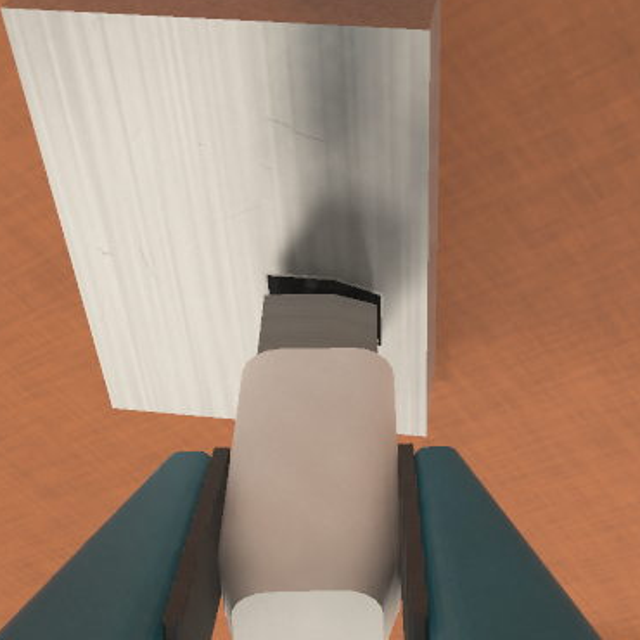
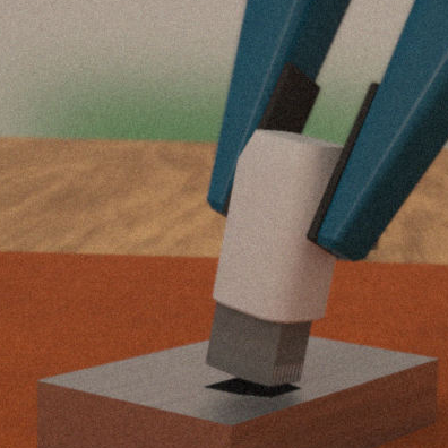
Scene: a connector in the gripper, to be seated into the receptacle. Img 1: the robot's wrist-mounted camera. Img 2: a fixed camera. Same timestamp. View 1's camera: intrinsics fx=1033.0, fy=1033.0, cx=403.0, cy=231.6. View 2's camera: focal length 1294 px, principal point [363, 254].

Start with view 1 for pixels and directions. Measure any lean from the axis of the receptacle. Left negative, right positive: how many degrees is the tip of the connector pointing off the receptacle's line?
-8°
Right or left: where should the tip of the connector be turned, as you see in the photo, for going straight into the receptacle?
right
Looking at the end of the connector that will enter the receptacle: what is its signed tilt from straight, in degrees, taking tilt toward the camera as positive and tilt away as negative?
-6°
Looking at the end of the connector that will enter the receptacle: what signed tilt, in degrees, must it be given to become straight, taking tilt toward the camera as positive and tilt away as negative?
6°
